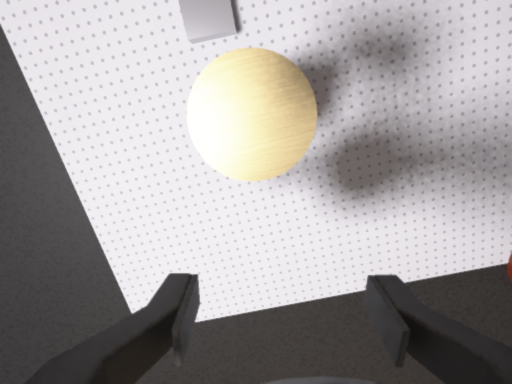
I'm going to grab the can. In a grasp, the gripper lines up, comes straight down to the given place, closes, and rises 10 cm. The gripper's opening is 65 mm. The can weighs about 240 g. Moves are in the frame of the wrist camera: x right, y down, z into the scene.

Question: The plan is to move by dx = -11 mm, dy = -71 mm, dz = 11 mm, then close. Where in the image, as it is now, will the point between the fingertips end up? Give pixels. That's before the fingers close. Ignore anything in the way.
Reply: [254, 117]

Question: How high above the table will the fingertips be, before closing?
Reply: 127 mm

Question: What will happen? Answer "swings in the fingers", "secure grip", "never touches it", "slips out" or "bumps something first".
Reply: secure grip

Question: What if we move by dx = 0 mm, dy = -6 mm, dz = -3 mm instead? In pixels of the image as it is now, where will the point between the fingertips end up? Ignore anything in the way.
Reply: [282, 276]

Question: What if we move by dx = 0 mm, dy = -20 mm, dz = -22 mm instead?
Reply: [288, 248]

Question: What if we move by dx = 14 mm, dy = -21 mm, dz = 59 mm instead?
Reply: [296, 220]

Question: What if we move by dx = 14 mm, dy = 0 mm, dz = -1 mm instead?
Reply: [317, 289]
